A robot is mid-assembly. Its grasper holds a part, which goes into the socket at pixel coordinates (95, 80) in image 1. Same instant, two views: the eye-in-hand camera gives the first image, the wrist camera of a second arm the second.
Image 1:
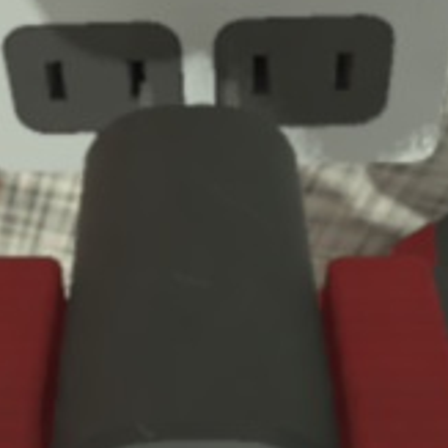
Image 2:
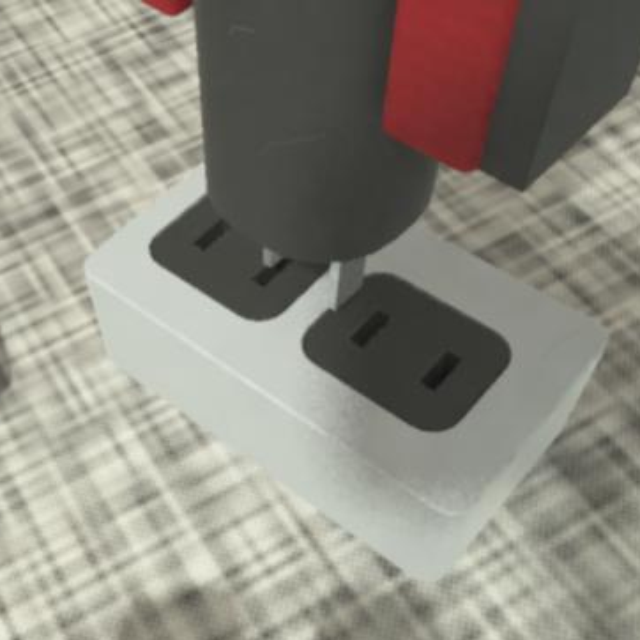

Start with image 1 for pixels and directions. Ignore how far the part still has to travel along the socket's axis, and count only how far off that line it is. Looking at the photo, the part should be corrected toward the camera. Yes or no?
No
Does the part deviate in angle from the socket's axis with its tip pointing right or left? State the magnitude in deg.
left, 1°
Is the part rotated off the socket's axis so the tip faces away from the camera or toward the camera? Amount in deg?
0°
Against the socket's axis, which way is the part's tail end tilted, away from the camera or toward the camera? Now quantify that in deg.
0°
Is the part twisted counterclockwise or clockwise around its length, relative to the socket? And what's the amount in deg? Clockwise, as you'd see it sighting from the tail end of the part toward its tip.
clockwise, 2°
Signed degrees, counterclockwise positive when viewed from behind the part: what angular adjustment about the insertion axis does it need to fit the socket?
+2
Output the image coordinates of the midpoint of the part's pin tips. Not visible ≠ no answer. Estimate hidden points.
x=189, y=96
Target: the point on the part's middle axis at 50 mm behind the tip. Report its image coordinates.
x=193, y=392
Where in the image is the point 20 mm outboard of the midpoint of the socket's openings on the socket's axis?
x=83, y=172
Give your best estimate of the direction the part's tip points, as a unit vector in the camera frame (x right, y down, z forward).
[-0.01, -0.61, 0.79]
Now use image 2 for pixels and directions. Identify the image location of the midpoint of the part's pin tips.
x=311, y=276
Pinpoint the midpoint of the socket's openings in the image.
x=242, y=249
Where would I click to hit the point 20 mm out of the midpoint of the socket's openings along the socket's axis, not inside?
x=237, y=147
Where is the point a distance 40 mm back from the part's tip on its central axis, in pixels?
x=330, y=25
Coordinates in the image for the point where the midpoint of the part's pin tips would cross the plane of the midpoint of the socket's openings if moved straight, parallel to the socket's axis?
x=310, y=293
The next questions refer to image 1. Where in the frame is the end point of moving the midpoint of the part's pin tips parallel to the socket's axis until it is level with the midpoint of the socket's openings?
x=189, y=80
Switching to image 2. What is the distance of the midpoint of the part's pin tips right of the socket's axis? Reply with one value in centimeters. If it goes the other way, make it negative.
1.09
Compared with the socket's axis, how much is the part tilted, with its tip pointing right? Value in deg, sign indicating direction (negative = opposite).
-1
